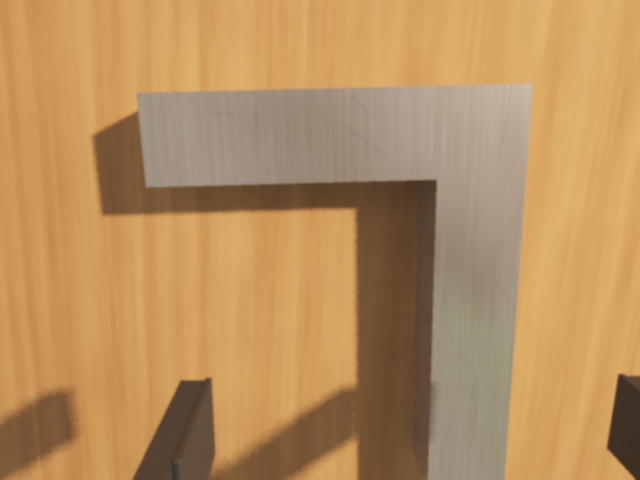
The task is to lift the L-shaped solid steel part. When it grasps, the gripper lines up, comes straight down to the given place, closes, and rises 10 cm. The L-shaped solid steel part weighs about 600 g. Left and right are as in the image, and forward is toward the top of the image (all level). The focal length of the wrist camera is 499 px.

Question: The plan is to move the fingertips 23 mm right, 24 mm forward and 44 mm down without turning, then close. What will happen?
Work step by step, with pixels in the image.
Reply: Open fingertips: (328, 237) and (610, 237)
Their height above the table: 10 mm
Way in: clear.
The fingers overlap it by 10 mm from their tips.
Width at the pads: 21 mm
Once gripped, the pads press on it head-on.
Weight: about 600 g
Center of mass: (400, 238), 17 mm horizontally from the middle of where it's gripped
The pads can hold that.
Answer: It's held firmly, and lifts cleanly.
